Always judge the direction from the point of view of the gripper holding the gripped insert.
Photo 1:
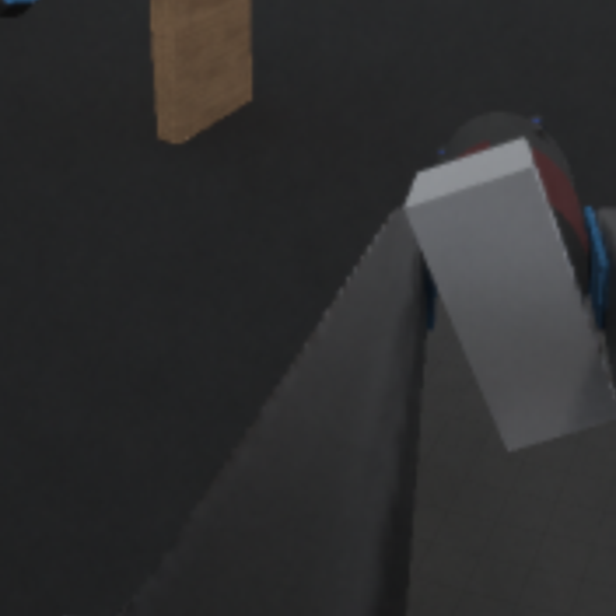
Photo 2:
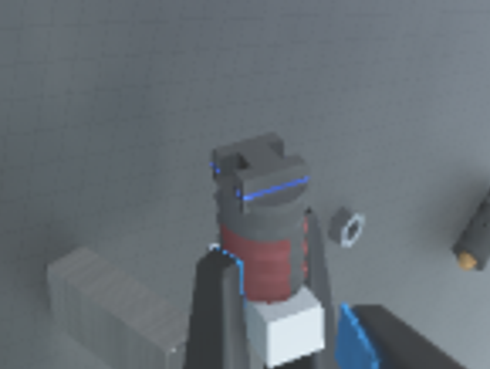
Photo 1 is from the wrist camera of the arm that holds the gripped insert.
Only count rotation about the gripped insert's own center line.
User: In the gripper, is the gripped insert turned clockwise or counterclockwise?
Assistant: counterclockwise
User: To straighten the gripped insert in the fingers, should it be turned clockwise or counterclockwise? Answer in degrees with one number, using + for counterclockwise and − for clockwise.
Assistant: -20
